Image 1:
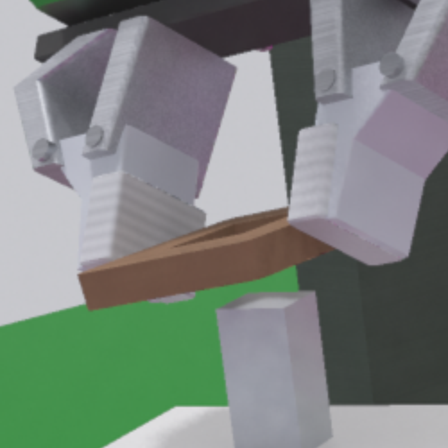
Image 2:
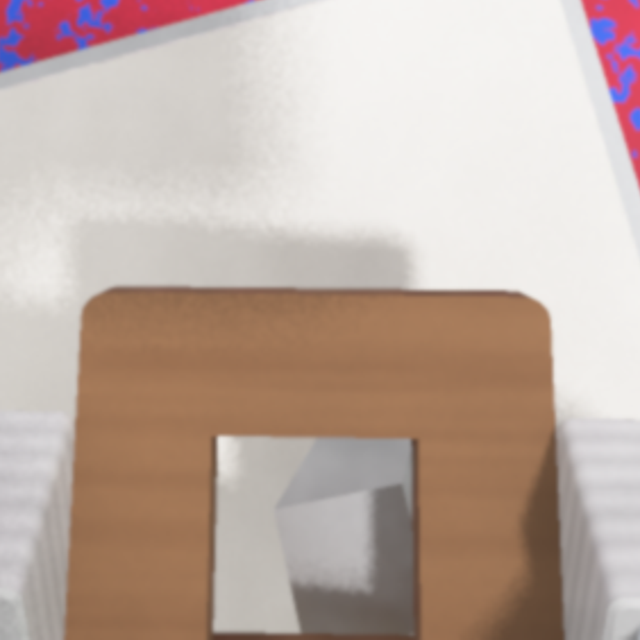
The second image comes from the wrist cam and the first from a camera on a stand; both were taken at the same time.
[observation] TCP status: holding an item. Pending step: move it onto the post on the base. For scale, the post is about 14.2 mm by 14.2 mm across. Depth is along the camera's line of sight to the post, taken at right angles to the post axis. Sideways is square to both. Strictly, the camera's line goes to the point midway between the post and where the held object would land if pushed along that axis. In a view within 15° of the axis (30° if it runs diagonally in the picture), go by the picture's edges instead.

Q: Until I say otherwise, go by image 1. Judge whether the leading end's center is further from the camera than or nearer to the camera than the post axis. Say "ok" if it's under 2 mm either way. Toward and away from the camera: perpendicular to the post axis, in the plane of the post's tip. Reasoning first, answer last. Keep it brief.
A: Image 1: leading end at [248, 265], post at [266, 300]
Image 2: leading end at [314, 524], post at [353, 568]
Let g be the gap along the axis, d the offset away from image 1's camera, and s the offset to the right in image 1
s ≈ -2.5 mm
In image 1 it looks 6.8 mm out along the axis: 0.98 g + 0.19 d = 6.8
In image 2 it looks -4.9 mm across the axis (right is positive): 0.87 d - 0.49 s = -4.9
Solving: g = 8.3 mm, d = -7.0 mm
So: Nearer

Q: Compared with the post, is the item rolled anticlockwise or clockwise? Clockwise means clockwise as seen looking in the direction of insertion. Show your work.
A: Across its leading end, its midline runs from [163, 281] to [337, 248]
Matched to the post, that would run from [146, 288] to [352, 241]
So it's rolled about 14° clockwise
So: Clockwise

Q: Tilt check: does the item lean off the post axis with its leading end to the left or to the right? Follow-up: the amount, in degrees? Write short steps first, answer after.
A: Leading end at [248, 265]
10 mm back along its center line: [232, 214]
If it were straight, that would be at [241, 212]
The difference has a component of 8.5 px to the left
At about 5.43 px/mm, that's 8.5 / 5.43 = 1.6 mm
Its tail end leans asin(1.6 / 10) = 9° that way, so its leading end points to the right
So: Right, 9°

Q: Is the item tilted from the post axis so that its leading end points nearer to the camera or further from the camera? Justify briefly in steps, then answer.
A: If it were straight, the item would be seen about 80° from end-on
It's seen about 85° from end-on
Its tail end leans 85 - 80 = 5° further from the camera, so its leading end points nearer to the camera
So: Nearer

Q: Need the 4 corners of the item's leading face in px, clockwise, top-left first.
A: [83, 312], [238, 253], [409, 219], [259, 279]

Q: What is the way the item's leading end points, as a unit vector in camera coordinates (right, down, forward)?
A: [0.25, 0.95, 0.19]

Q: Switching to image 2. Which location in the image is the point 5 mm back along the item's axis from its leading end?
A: [314, 542]

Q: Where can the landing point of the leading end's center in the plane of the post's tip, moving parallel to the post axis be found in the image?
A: [327, 495]

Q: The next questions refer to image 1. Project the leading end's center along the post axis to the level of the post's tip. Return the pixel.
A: [253, 308]

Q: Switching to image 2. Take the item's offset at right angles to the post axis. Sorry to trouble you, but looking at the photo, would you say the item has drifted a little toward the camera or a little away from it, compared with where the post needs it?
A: toward

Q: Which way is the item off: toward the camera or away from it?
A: Toward the camera, 5.3 mm.
